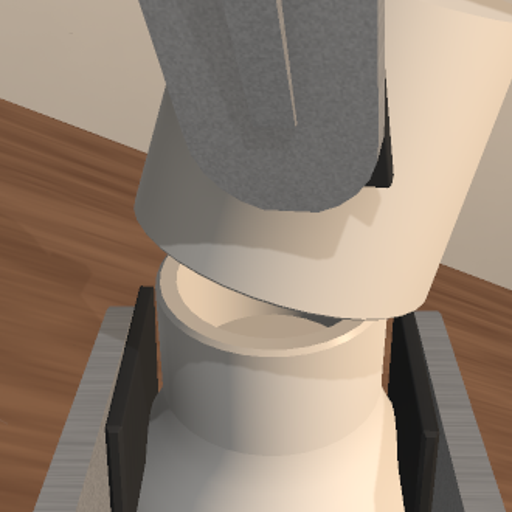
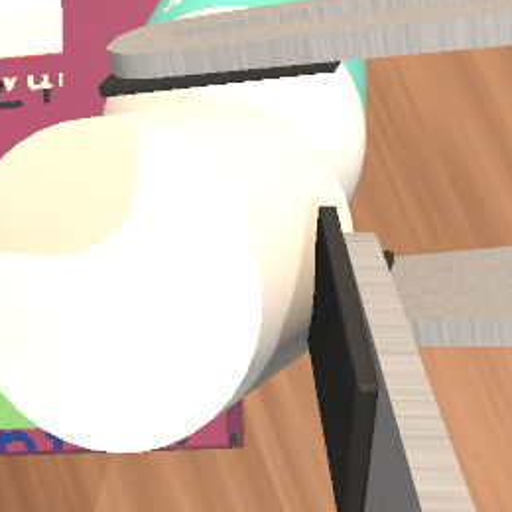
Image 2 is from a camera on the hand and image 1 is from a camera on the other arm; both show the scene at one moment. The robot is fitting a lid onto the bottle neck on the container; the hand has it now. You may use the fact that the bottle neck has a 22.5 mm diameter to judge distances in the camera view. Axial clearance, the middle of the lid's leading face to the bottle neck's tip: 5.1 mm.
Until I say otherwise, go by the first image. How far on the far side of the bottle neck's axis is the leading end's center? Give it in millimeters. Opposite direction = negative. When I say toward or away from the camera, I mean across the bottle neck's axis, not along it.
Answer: -2.1
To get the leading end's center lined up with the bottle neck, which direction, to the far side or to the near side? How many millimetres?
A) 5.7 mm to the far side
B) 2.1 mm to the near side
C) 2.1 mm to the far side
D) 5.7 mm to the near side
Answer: C
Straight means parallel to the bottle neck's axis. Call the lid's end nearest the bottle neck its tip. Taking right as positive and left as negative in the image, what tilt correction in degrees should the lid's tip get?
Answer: 16°
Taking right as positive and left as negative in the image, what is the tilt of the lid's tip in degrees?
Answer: -16°
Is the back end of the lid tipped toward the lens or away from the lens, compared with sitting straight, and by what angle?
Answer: Away from the lens, 14°
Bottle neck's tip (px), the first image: [272, 275]
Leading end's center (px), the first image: [282, 245]
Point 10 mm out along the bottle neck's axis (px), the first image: [273, 187]
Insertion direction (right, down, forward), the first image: [-0.01, 0.80, 0.60]
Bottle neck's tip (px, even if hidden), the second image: [206, 231]
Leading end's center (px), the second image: [219, 241]
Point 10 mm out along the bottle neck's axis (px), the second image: [195, 272]
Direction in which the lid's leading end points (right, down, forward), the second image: [0.38, -0.12, 0.92]
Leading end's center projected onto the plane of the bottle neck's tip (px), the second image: [224, 221]
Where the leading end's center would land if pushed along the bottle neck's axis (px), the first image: [281, 289]
